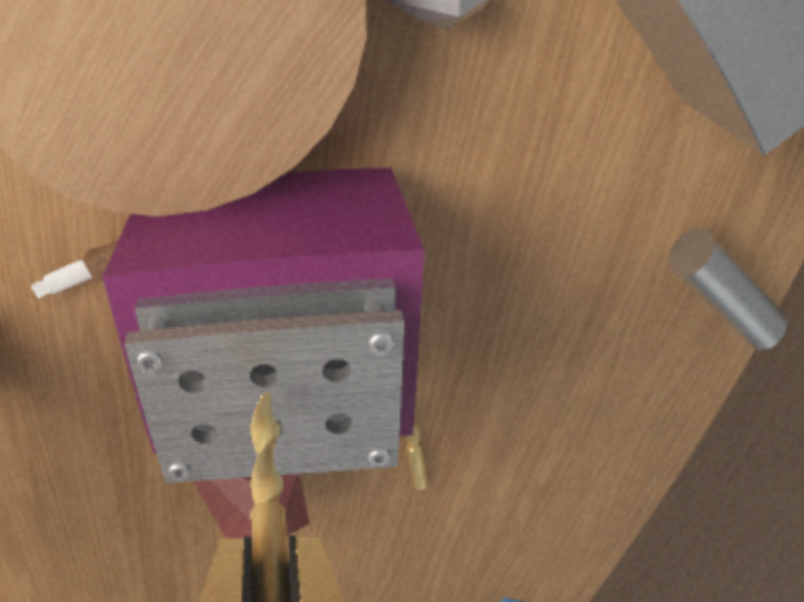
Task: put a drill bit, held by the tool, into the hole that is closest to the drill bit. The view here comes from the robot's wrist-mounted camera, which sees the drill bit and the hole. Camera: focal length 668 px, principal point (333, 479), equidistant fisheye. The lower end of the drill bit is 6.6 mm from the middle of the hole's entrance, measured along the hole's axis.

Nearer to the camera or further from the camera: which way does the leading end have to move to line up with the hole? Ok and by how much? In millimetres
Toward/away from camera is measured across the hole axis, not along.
3 mm nearer
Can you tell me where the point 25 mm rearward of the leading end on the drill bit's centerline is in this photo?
(267, 474)
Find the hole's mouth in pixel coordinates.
(264, 375)
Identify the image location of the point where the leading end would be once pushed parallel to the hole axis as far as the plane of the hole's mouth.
(265, 385)
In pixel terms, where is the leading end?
(265, 402)
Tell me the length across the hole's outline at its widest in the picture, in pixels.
29
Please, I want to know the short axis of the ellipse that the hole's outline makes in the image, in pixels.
23
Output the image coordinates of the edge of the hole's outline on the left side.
(249, 375)
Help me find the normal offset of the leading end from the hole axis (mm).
3
